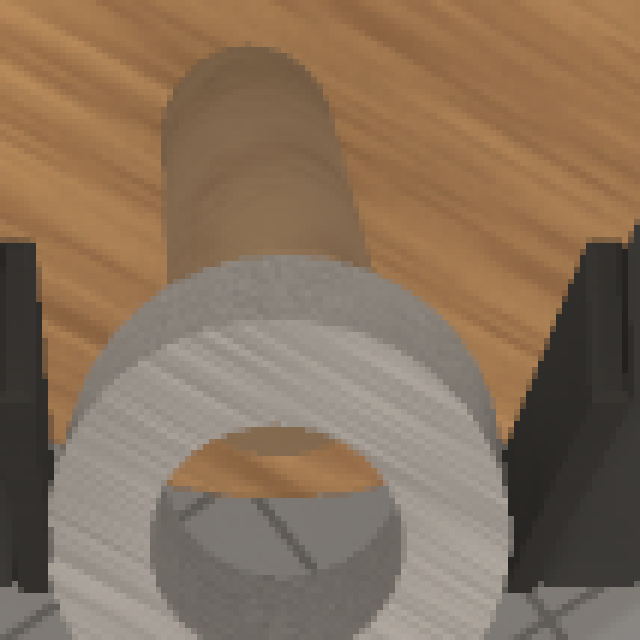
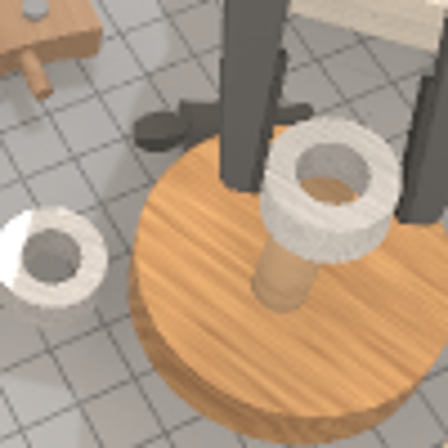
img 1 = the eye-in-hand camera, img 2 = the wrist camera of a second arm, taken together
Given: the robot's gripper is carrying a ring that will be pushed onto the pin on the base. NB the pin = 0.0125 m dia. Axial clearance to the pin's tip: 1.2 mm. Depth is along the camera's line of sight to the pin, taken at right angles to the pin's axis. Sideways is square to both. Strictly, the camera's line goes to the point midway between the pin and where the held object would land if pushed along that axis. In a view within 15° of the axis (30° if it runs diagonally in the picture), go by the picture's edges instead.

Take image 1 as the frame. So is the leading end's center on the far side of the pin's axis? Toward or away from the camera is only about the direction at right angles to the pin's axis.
yes
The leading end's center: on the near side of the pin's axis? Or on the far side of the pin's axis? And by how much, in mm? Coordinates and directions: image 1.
6.3 mm to the far side
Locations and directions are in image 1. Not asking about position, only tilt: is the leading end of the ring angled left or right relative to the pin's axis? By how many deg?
5 degrees right
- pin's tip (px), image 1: (280, 354)
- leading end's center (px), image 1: (282, 467)
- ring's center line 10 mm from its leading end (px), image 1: (276, 534)
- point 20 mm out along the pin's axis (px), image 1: (302, 493)
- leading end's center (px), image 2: (324, 206)
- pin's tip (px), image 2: (324, 181)
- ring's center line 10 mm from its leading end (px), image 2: (331, 178)
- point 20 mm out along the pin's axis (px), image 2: (348, 125)
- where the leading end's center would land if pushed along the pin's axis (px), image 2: (323, 209)
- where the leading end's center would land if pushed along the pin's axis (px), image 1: (281, 459)
